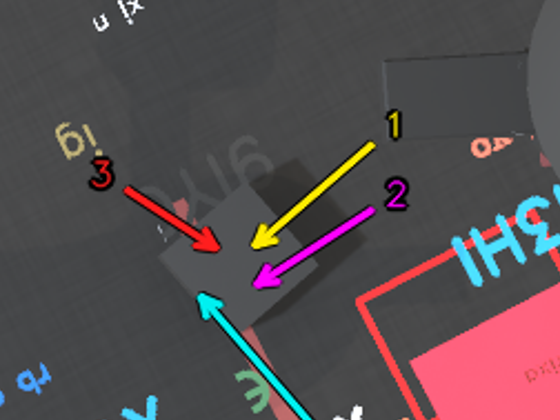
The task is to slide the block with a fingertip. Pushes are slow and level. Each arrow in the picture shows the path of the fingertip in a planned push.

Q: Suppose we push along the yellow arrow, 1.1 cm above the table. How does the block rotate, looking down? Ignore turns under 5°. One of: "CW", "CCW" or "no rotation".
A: no rotation
